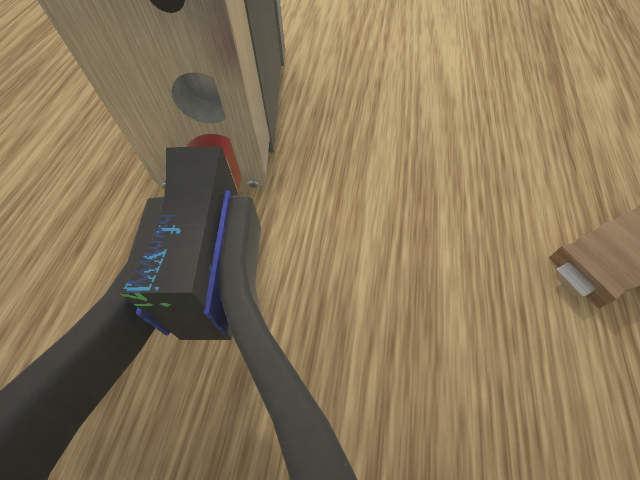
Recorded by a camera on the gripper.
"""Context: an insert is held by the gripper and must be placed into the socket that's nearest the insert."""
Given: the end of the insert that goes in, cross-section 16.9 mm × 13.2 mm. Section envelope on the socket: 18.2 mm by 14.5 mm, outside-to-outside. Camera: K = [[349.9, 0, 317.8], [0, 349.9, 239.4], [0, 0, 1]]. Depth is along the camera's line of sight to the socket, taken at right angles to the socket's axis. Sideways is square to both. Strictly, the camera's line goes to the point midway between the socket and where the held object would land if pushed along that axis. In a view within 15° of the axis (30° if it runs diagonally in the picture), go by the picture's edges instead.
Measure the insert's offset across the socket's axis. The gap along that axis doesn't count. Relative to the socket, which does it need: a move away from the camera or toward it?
away
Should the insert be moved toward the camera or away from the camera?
away from the camera
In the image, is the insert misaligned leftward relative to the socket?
No
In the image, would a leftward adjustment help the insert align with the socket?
Yes
